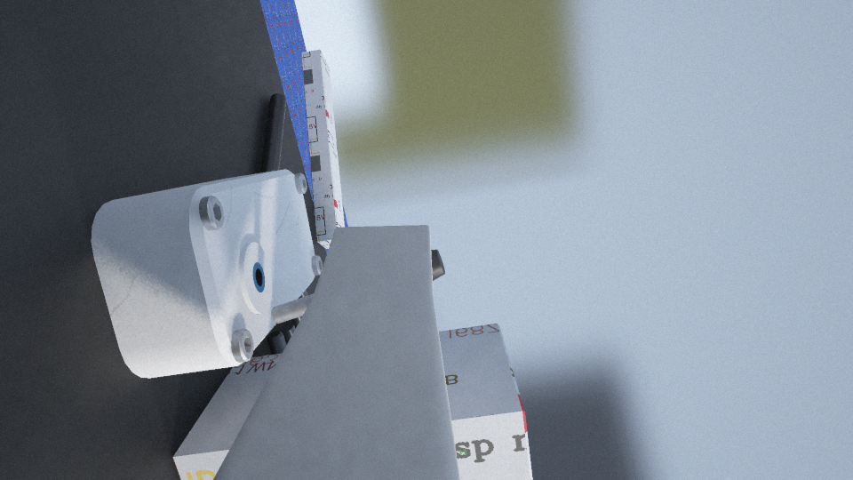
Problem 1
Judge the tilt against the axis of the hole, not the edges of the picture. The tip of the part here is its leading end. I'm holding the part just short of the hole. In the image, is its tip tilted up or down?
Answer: Down
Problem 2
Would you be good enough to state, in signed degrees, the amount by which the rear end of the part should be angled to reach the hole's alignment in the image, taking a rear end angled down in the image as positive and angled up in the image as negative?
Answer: +10°
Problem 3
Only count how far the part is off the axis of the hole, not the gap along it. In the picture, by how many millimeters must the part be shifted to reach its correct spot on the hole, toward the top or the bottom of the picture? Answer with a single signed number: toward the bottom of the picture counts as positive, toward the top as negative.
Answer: -9.4 mm
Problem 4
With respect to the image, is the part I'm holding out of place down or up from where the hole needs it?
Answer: down
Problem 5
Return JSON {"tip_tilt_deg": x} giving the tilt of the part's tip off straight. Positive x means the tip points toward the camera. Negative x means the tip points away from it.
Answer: {"tip_tilt_deg": -5}
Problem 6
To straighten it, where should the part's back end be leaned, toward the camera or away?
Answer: It should be leaned away from the camera.
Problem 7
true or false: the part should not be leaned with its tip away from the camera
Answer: true
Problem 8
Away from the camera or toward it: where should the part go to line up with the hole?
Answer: Away from it
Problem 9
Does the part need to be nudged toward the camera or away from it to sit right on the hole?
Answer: Away from it
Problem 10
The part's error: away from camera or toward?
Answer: Toward the camera.
